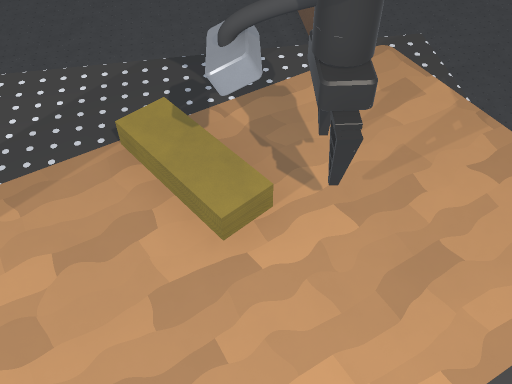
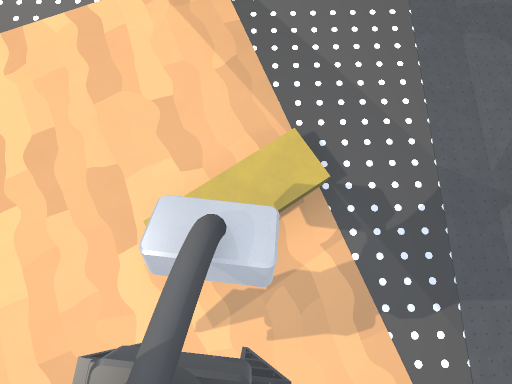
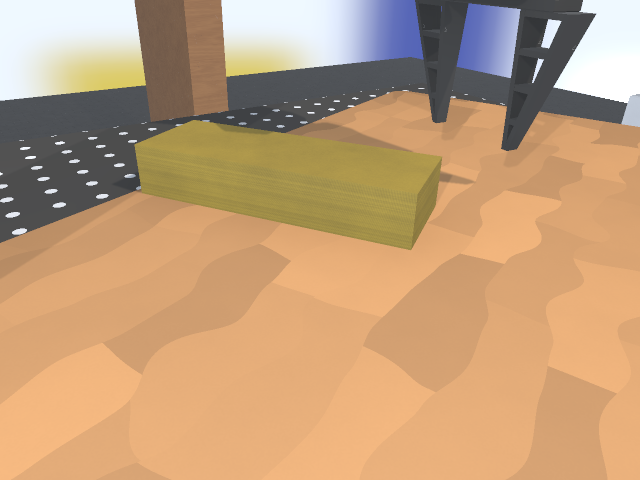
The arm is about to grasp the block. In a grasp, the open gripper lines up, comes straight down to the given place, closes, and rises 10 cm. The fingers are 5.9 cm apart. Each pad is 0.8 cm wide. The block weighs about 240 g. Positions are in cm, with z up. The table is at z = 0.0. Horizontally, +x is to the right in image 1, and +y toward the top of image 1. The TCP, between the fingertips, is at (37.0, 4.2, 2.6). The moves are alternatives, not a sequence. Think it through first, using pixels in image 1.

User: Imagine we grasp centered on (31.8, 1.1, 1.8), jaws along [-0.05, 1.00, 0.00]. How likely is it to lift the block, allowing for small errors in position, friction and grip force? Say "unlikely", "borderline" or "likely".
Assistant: Open fingertips: (268, 166) and (272, 216)
Their height above the table: 1.8 cm
Way in: clear.
The fingers overlap it by 1.2 cm from their tips.
They only catch its edge, so the first finger pushes it aside.
Answer: unlikely

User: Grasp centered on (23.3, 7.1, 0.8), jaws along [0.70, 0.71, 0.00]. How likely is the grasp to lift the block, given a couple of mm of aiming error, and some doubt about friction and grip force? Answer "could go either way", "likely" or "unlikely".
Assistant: Open fingertips: (155, 167) and (203, 136)
Their height above the table: 0.8 cm
Way in: a finger hits the block at (146, 150).
Answer: unlikely

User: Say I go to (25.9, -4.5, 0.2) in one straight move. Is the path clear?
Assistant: Path of the gripper's tip: (327, 157) to (198, 254)
Height above the table: 2.6 cm to 0.2 cm
After 7.6 cm, a finger hits the block at (254, 169).
Answer: No.

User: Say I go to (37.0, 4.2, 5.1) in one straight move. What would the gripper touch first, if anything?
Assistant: Path of the gripper's tip: (327, 157) to (330, 136)
Height above the table: 2.6 cm to 5.1 cm
Nothing is in the way.
Answer: Nothing
